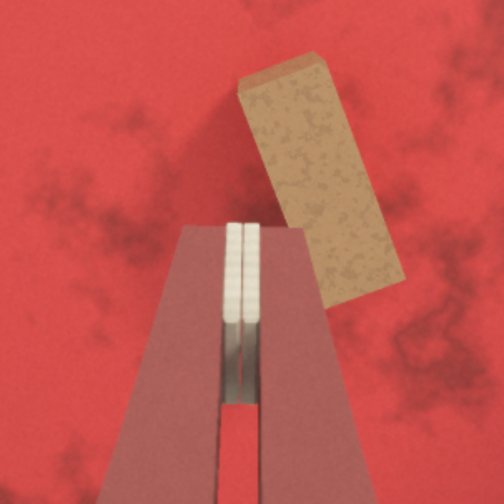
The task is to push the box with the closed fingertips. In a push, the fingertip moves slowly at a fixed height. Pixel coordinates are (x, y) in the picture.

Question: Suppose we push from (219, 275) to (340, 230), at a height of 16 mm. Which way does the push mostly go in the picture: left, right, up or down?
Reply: right

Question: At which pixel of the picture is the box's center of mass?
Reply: (316, 172)

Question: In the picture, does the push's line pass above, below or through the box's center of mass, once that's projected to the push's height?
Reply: Below it

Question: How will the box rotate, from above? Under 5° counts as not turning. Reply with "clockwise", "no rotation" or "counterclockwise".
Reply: counterclockwise
